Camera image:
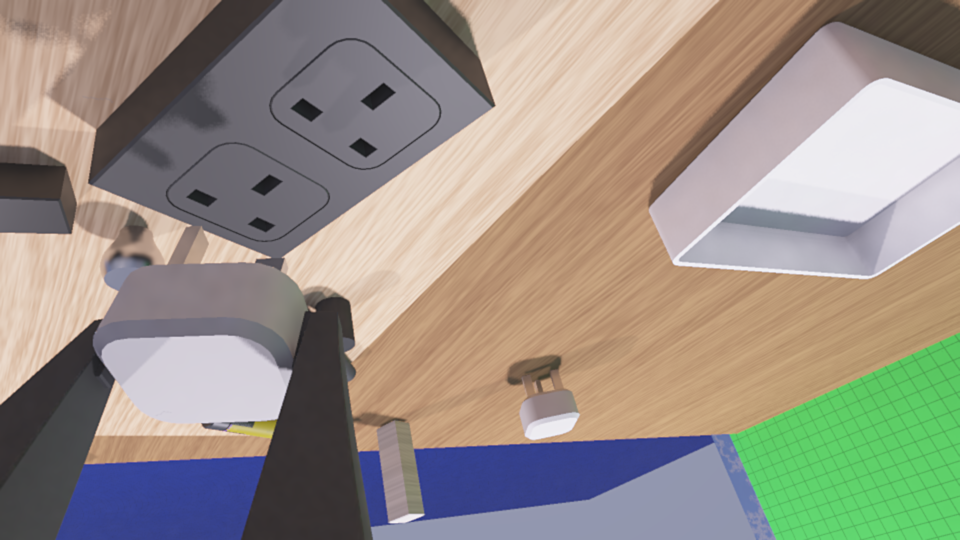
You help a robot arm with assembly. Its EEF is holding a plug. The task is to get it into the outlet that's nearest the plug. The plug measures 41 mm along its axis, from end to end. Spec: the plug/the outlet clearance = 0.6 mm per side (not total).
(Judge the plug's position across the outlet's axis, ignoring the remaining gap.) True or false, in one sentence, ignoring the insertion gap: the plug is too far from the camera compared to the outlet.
False, it is not too far from the camera.
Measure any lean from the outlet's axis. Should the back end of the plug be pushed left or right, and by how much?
Right, 14°
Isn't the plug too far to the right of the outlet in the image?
No
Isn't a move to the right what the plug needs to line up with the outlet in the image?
Yes
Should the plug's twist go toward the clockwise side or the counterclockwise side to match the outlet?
counterclockwise
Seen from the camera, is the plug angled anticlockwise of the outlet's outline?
No
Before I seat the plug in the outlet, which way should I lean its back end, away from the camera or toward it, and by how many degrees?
Away from the camera, by 11 degrees.
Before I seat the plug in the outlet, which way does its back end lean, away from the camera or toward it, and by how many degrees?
Toward the camera, by 11 degrees.
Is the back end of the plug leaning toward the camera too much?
Yes
